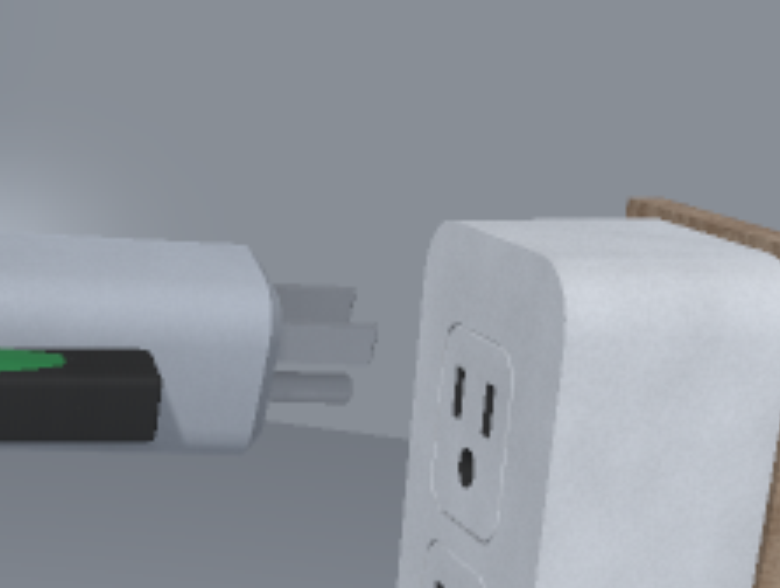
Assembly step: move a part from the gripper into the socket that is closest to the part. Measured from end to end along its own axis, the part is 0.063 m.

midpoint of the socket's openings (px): [470, 432]
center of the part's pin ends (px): [355, 355]
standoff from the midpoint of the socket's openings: 20.6 mm
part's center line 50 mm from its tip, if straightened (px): [45, 361]
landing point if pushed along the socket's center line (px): [477, 353]
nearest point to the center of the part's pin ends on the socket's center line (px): [350, 436]
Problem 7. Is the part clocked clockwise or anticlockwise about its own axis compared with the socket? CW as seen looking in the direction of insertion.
clockwise
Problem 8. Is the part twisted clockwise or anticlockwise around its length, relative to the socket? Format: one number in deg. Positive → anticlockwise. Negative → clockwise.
-16
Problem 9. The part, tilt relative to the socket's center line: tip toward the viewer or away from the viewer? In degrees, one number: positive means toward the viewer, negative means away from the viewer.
-1
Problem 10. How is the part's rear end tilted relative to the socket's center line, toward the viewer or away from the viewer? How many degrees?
toward, 1°
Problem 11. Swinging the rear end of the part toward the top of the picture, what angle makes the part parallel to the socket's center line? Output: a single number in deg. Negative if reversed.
-3
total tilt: 3°
